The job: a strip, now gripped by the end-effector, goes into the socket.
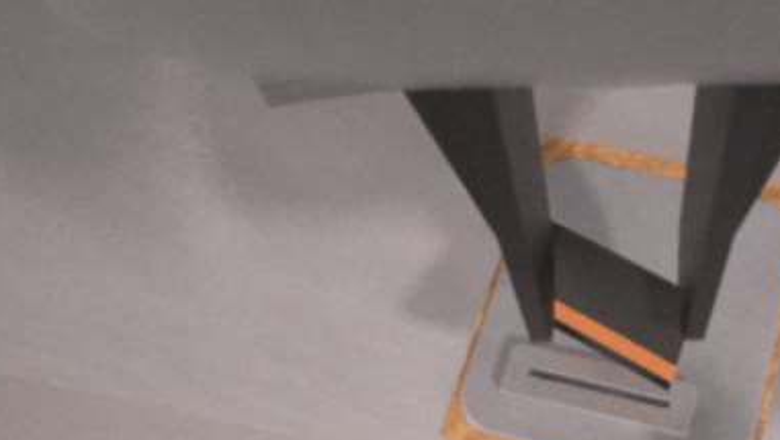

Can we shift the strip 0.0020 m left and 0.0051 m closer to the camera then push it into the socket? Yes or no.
No. Tilt the strip's rear end 4.1° left and 4.0° closer to the camera, pivoting on its leading end. Turn it 16.1° counterclockwise, as seen from its rear end. Then make that move, and guide it straight in.

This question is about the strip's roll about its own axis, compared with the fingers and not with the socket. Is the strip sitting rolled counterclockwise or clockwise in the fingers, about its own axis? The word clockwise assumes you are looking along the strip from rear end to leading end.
clockwise

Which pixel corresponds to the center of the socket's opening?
[598, 387]

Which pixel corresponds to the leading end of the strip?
[607, 355]

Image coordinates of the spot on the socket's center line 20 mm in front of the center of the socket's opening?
[594, 343]

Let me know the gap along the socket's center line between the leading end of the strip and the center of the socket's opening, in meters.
0.0019 m

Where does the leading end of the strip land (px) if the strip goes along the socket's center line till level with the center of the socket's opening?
[607, 359]

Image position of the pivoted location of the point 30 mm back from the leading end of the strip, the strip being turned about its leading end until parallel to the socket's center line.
[604, 277]

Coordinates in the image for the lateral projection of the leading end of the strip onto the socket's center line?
[598, 383]

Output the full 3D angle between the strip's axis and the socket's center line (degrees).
5.7°
